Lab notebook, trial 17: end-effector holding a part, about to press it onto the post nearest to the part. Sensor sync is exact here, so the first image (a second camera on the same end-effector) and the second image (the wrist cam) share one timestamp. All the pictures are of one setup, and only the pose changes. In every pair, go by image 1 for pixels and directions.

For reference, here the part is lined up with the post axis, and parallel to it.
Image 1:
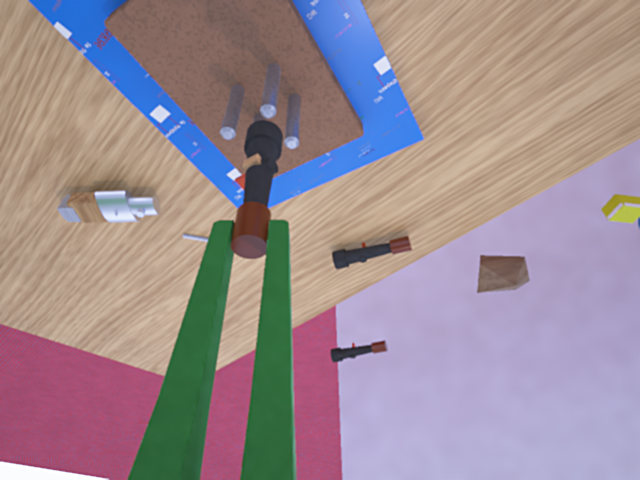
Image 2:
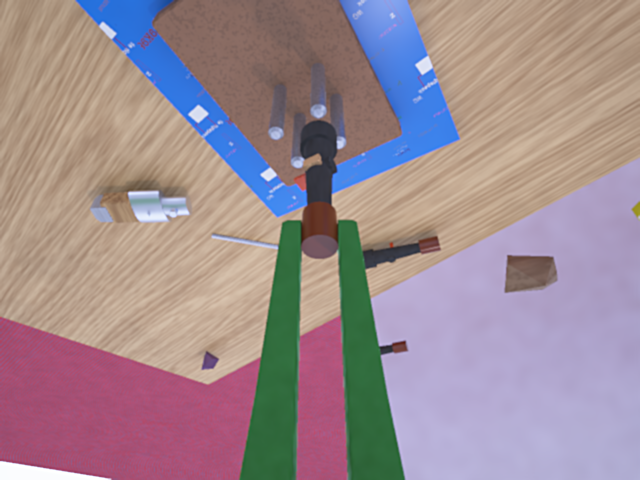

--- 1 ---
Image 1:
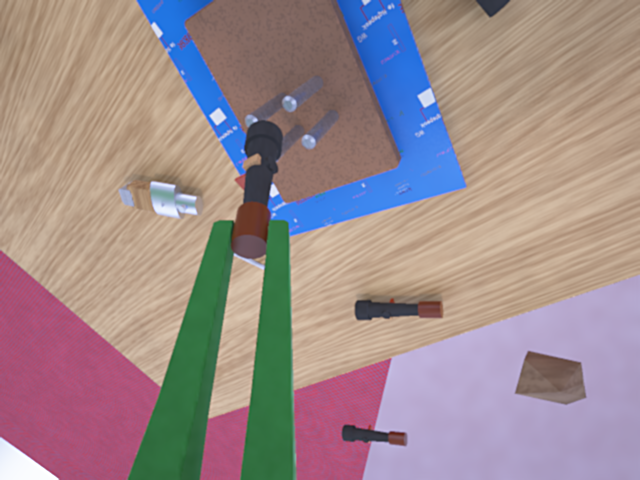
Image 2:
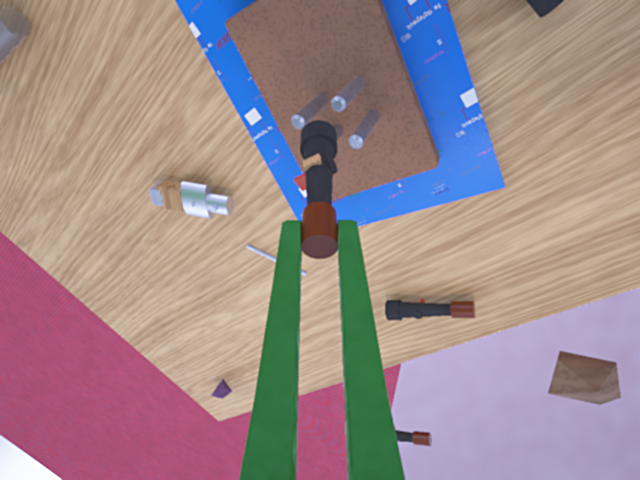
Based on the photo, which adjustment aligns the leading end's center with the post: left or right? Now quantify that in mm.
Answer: Right, 1 mm
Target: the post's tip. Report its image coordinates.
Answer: (288, 105)
